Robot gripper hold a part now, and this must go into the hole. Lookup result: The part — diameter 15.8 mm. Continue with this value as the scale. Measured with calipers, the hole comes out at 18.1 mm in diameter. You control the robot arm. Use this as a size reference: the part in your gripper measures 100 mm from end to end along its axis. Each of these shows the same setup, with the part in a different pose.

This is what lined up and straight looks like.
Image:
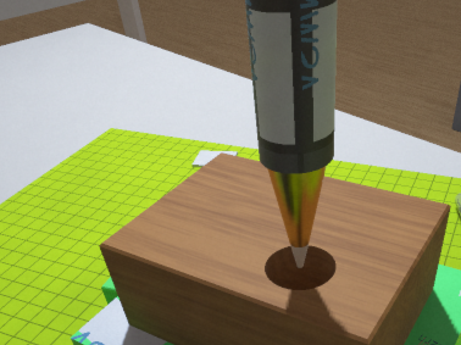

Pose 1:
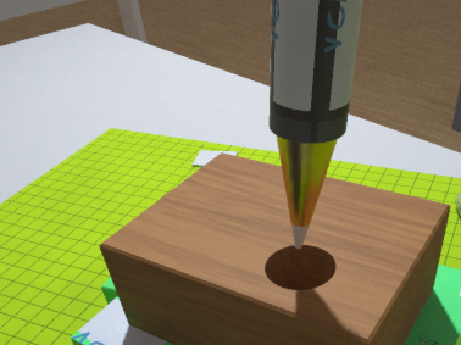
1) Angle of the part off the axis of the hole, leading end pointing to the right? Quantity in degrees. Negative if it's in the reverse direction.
-5
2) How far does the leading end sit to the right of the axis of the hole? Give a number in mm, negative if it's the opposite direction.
0
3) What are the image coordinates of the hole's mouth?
(300, 266)
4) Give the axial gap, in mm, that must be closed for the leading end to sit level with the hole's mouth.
6 mm

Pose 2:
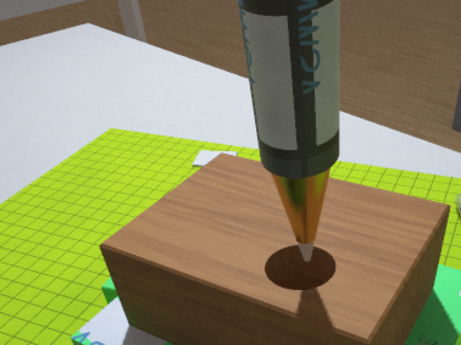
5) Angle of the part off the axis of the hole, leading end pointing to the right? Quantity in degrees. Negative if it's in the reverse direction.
2
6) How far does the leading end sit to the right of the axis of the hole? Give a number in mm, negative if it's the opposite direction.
2
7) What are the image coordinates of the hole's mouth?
(300, 266)
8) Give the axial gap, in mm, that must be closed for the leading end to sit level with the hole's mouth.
4 mm

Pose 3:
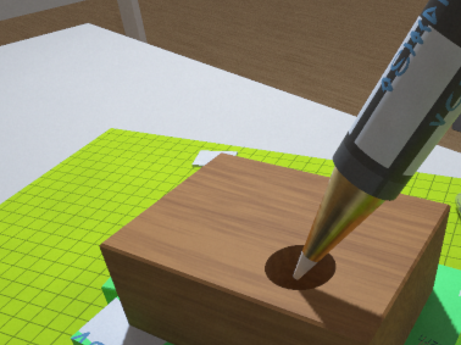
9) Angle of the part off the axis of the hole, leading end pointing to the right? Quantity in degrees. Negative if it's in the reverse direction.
-30
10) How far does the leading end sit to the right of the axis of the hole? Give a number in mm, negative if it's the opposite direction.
-1
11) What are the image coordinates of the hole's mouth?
(300, 266)
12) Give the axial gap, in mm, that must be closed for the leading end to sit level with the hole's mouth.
1 mm

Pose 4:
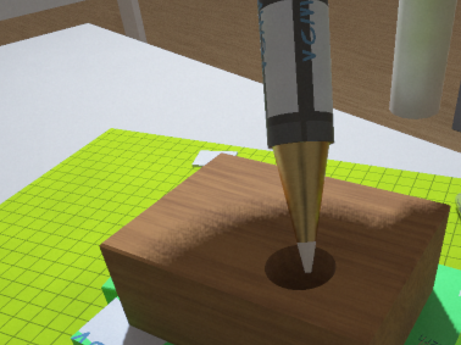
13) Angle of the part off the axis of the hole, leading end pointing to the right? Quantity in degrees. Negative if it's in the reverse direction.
2
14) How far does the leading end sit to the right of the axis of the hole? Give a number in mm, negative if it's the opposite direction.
2
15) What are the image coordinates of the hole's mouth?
(300, 266)
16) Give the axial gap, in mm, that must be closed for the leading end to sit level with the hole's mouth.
1 mm
